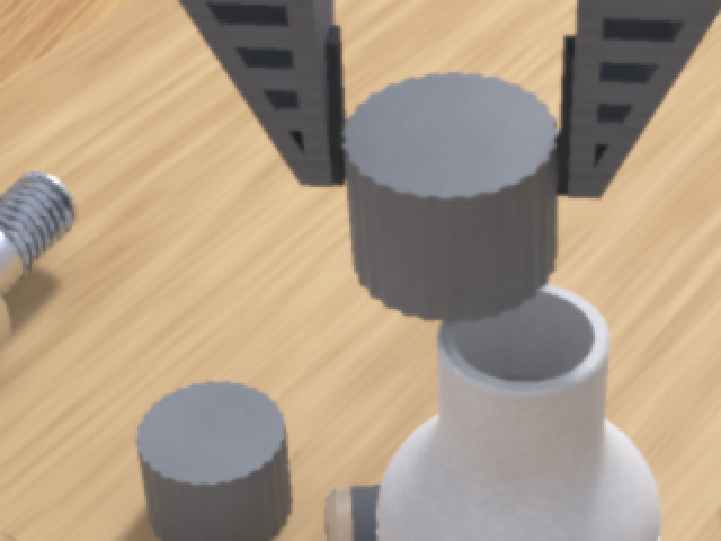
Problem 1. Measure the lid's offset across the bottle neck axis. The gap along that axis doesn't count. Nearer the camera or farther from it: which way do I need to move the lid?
Nearer the camera.
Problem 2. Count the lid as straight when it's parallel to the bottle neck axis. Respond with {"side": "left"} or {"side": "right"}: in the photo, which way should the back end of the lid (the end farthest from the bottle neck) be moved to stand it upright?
{"side": "right"}
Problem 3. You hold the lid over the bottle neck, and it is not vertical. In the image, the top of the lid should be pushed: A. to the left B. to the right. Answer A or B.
B
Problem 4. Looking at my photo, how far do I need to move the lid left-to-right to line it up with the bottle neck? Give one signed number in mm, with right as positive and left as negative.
+9.4 mm
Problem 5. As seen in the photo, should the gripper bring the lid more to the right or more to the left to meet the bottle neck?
It should bring it more to the right.
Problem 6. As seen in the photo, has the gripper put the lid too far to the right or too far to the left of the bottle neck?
It has put it too far to the left.
